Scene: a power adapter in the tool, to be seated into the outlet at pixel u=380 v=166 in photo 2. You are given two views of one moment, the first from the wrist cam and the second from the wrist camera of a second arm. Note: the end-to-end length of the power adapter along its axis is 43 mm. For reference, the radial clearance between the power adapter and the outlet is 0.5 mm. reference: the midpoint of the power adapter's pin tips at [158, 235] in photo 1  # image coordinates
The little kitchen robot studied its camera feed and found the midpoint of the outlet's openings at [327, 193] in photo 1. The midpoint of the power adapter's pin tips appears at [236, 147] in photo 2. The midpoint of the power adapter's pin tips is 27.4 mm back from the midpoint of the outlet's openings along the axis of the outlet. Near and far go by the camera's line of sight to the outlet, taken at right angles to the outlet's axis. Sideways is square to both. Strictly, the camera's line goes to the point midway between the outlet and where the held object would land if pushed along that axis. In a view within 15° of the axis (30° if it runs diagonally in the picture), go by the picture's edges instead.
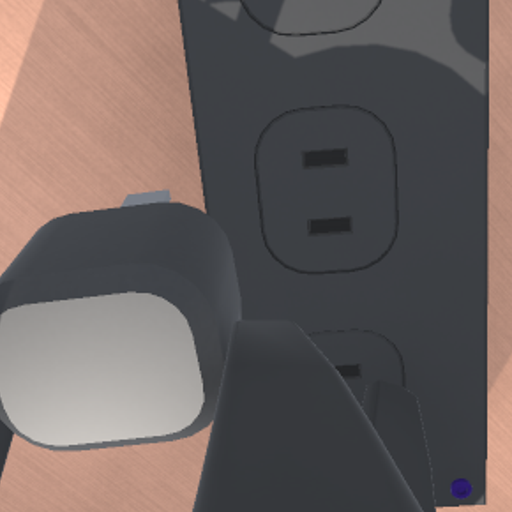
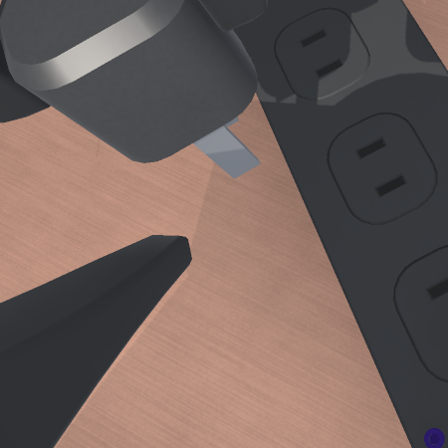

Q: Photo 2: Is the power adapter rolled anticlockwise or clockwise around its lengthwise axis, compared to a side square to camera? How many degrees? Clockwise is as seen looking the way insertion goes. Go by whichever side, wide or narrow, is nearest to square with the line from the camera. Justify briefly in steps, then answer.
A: Across its leading end, its midline runs from [223, 154] to [249, 140]
Square to the camera, that would run from [225, 157] to [247, 137]
So it's rolled about 16° clockwise
=> 16 degrees clockwise

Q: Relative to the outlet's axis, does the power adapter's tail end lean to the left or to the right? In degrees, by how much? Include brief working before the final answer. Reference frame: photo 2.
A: Leading end at [236, 147]
30 mm back along its center line: [141, 54]
If it were straight, that would be at [143, 54]
The difference has a component of 1.2 px to the left
At about 6.36 px/mm, that's 1.2 / 6.36 = 0.2 mm
Its tail end leans asin(0.2 / 30) = 0° that way
=> 0 degrees

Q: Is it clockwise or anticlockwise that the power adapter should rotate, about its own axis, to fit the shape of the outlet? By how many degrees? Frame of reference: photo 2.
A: 3 degrees clockwise

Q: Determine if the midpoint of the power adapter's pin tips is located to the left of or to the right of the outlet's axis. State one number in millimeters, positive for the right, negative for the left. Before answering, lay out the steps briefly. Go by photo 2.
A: Leading end at [236, 147], outlet at [380, 166]
Gap along the axis ≈ 27.4 mm
Pushed straight in, it lands at [287, 198]
Its miss has a component of 94.1 px to the left
Scale that way ≈ 3.81 px/mm
Offset = 94.1 / 3.81 = 24.7 mm
=> -24.7

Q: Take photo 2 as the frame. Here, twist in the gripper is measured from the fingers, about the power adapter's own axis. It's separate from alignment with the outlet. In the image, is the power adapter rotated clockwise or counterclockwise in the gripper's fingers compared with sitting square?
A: counterclockwise

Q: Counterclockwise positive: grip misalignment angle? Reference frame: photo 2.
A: +9°
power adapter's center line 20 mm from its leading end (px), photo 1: [134, 288]
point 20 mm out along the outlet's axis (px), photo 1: [328, 232]
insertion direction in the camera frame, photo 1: [0.02, -0.43, 0.90]
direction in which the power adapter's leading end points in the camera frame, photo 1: [0.03, -0.43, 0.90]
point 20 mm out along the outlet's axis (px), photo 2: [360, 125]
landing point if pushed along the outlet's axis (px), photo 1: [181, 181]

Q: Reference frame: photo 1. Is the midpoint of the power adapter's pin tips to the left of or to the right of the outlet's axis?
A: left
